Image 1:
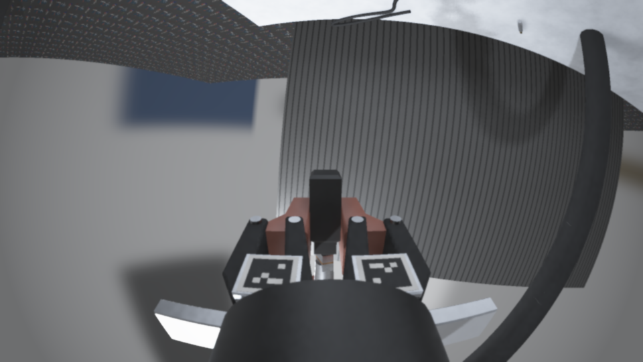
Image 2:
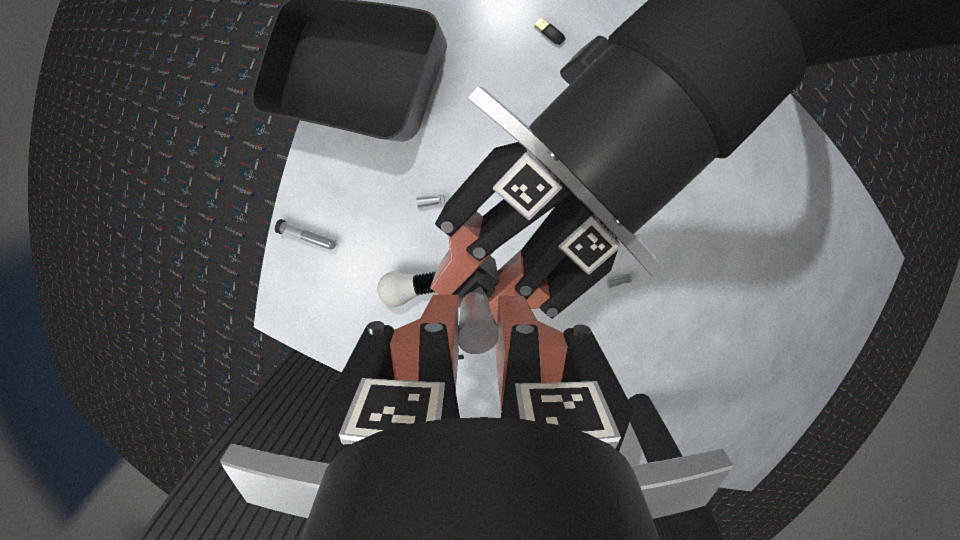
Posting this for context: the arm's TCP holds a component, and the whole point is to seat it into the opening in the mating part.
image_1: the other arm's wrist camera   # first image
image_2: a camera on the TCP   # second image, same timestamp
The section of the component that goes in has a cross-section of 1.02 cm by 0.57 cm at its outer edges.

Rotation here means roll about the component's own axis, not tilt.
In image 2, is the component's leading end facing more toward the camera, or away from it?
away
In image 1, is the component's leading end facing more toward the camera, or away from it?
toward
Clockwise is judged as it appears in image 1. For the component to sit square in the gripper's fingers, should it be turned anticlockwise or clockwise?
anticlockwise
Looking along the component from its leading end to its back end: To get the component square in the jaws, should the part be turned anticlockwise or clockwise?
anticlockwise
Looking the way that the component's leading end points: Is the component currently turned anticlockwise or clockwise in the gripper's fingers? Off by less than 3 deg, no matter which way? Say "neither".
anticlockwise
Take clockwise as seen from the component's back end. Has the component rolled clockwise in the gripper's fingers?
no
